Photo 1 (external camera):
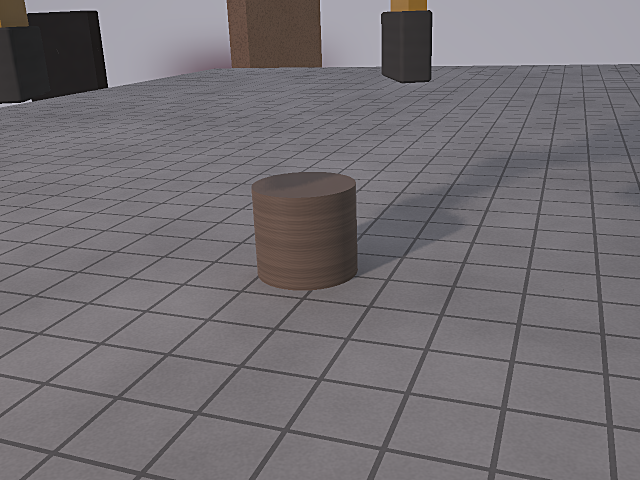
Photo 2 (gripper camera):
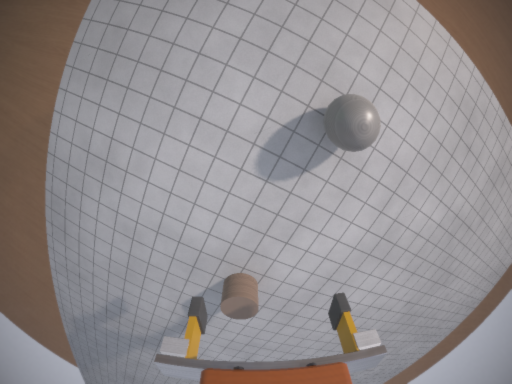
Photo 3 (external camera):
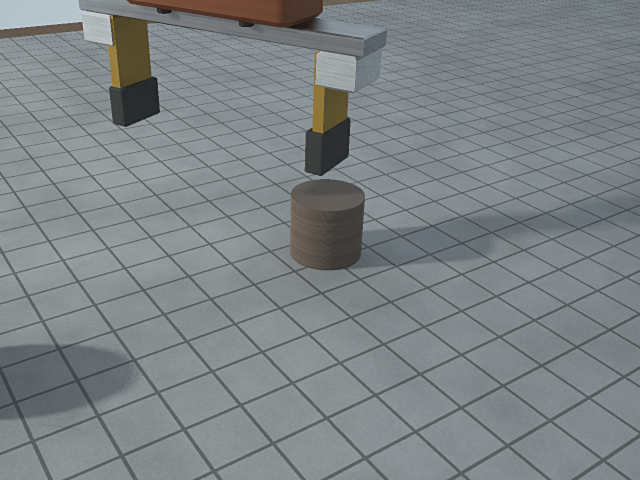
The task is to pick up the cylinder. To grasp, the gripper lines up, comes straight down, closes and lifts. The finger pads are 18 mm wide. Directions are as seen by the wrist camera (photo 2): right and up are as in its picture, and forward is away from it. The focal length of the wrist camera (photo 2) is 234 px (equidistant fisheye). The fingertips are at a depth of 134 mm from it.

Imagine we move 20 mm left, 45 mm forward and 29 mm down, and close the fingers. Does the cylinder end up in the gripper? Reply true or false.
false
